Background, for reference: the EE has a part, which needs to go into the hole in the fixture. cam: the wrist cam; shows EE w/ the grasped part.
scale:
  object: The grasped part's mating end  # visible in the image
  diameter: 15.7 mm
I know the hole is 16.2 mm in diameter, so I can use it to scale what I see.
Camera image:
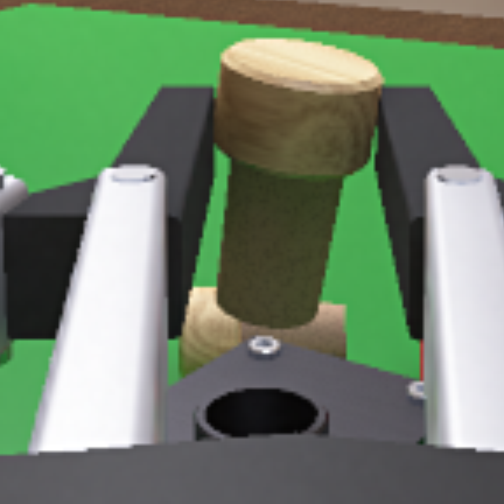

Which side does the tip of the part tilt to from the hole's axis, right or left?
left

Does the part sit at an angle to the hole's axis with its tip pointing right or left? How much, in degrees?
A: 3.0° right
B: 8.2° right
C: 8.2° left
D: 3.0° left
C

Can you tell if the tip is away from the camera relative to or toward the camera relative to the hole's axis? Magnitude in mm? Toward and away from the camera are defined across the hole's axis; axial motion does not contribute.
away, 0.4 mm

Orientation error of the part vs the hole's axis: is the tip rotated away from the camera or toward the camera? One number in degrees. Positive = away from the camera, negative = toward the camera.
3.6

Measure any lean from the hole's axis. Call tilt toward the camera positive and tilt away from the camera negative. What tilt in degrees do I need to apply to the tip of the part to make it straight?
+3.6°

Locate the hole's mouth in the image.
(261, 413)

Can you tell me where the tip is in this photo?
(266, 304)

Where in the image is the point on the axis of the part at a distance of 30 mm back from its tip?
(297, 101)

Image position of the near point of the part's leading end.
(266, 327)

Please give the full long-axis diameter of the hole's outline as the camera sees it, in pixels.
114 px

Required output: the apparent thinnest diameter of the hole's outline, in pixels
53 px

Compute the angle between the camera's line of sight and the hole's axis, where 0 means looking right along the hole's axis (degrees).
63.4°

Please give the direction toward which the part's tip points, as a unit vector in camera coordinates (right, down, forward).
[-0.14, 0.96, 0.23]

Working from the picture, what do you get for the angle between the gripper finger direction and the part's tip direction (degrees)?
86.8°

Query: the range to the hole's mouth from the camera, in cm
19.8 cm

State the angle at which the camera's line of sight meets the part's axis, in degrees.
64.5°

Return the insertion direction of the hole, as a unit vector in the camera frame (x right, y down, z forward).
[0.00, 0.99, 0.17]

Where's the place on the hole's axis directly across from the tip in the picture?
(260, 305)

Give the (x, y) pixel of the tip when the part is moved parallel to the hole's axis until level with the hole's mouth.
(266, 412)
